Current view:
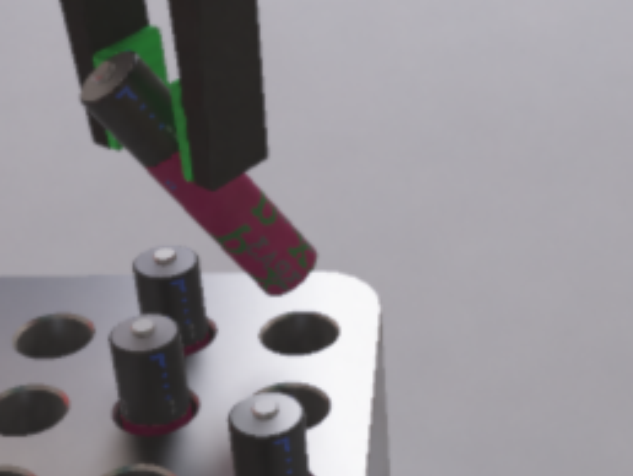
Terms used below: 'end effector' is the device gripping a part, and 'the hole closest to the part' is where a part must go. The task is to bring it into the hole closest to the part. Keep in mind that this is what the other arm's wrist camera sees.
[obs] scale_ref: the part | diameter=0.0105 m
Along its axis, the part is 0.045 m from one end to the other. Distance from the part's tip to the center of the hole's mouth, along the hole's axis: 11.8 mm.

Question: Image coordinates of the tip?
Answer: (291,272)
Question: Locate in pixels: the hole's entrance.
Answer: (299,332)
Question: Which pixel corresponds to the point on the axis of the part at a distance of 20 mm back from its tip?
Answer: (212,188)
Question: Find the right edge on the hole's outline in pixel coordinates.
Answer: (337,329)
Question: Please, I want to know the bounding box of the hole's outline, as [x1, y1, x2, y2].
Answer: [261, 312, 337, 354]
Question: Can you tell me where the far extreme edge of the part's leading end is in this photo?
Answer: (288,254)
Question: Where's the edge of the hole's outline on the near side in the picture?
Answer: (301,354)
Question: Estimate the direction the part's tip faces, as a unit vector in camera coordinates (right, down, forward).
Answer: [0.55, 0.59, 0.59]
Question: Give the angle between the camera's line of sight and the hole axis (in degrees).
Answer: 56
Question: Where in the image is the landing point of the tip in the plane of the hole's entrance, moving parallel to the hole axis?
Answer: (297,335)
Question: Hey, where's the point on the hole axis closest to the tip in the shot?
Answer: (294,270)
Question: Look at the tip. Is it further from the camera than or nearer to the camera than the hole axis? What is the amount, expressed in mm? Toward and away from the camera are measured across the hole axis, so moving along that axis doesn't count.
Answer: 1 mm nearer
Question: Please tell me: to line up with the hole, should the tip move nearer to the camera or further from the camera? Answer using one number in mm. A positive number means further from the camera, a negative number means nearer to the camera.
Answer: 1
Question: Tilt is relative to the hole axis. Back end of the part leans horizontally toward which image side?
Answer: Left
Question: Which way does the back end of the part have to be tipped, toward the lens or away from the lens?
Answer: Away from the lens
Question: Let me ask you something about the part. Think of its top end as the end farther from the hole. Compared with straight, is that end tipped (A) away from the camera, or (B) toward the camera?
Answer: B
